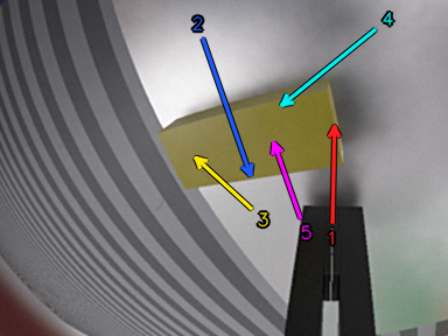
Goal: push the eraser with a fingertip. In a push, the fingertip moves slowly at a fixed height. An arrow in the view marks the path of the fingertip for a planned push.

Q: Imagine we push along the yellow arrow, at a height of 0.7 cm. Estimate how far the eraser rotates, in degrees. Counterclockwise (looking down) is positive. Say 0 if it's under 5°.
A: -31
